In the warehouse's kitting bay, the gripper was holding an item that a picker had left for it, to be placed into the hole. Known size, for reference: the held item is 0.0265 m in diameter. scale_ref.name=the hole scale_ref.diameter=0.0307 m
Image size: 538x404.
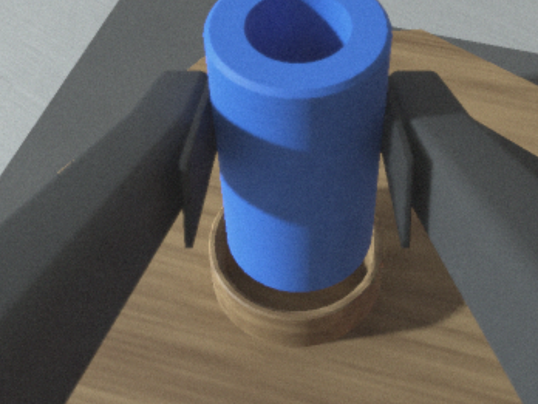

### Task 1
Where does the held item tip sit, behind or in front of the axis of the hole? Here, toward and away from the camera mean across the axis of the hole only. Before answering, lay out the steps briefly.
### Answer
Bottom at (299, 227), hole at (296, 239)
Gap along the axis ≈ 12.5 mm
Pushed straight in, it lands at (299, 265)
Its miss has a component of 25.9 px toward the viewer
Scale that way ≈ 4.35 px/mm
Offset = 25.9 / 4.35 = 6.0 mm
So: in front
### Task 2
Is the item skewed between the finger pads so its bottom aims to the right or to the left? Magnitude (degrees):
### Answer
0 degrees
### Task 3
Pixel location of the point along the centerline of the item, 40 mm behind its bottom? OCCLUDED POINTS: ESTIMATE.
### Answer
(298, 72)
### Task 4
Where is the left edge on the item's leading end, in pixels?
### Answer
(227, 228)
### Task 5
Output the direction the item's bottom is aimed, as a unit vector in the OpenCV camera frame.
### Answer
[0.00, 0.69, 0.73]
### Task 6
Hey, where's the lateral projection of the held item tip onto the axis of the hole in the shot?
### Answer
(296, 201)
